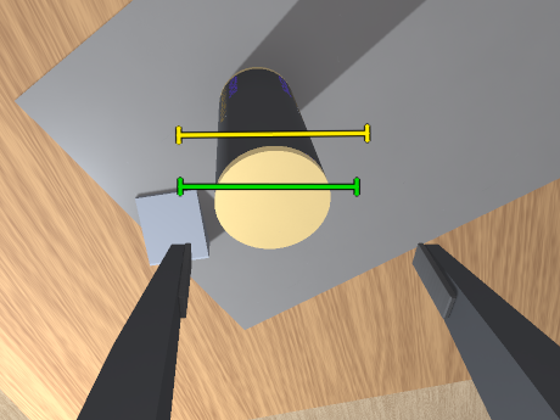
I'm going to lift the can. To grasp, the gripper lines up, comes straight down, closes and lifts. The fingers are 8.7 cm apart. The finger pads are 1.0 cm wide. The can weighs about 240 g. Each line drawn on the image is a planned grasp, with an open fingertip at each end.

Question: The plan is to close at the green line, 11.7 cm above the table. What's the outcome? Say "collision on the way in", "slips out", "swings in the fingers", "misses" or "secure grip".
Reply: secure grip
